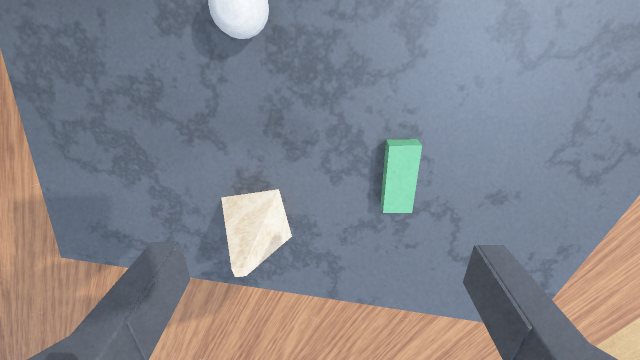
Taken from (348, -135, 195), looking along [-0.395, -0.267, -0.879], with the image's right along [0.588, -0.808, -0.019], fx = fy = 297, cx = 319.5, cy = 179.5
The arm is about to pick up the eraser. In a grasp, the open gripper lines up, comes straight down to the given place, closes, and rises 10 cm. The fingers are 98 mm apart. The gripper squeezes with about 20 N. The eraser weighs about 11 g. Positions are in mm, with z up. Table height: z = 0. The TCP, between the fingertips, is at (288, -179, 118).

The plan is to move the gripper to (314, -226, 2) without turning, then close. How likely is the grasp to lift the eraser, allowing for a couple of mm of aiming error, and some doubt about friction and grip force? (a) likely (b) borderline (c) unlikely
a
